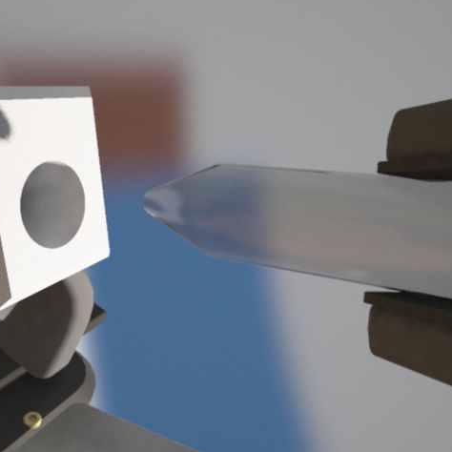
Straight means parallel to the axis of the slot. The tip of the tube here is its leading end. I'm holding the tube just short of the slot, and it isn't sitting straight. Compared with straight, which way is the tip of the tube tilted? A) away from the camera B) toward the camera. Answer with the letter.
A
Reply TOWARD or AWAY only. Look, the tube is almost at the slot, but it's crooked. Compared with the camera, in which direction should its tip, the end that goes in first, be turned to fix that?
TOWARD
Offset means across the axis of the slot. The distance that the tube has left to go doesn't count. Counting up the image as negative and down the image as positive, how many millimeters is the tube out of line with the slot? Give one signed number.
-1.8 mm
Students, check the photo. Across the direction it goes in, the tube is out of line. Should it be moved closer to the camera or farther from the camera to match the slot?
Closer
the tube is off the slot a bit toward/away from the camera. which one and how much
away, 6.2 mm
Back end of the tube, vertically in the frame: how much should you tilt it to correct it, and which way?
3°, up
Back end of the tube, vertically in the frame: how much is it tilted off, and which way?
3°, down
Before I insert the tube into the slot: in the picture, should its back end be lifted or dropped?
Lifted
